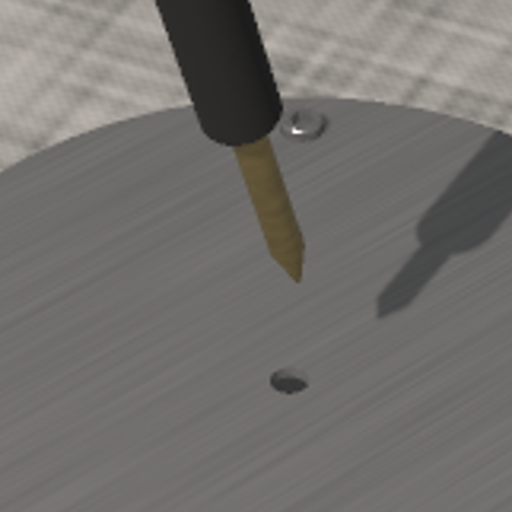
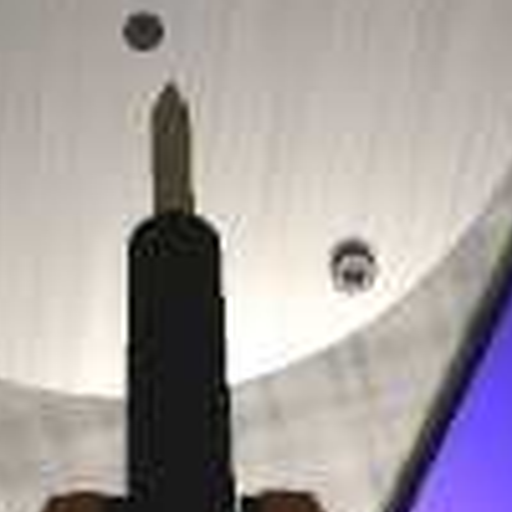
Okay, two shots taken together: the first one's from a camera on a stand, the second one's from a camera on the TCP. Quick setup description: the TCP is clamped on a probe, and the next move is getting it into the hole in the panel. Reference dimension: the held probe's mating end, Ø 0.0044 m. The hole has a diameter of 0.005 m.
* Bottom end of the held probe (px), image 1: x=298, y=280
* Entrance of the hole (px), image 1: x=289, y=380
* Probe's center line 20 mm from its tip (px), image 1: x=262, y=176
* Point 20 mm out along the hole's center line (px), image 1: x=284, y=257
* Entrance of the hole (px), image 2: x=143, y=31
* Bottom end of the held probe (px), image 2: x=170, y=82
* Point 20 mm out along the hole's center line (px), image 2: x=141, y=76
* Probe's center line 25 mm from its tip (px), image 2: x=173, y=212
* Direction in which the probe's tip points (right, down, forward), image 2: [-0.01, -0.71, 0.70]
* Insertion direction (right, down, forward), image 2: [0.00, -0.49, 0.87]
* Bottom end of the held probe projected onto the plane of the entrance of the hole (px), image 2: x=170, y=40
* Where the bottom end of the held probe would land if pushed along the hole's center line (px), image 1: x=302, y=396
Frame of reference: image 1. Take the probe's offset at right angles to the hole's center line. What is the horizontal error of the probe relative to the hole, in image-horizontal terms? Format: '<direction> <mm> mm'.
right 2 mm
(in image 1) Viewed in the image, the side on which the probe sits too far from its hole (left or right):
Right
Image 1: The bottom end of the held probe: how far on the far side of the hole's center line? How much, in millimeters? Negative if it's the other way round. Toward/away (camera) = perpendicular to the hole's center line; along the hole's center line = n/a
-3
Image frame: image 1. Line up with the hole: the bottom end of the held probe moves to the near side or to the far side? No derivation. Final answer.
Far side
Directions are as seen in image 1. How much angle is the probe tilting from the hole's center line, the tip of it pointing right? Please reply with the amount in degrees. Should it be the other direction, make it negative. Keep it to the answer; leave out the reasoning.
+11
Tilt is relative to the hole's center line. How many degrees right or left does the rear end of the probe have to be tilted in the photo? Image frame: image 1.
11° right.
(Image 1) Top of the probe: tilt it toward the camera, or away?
Away
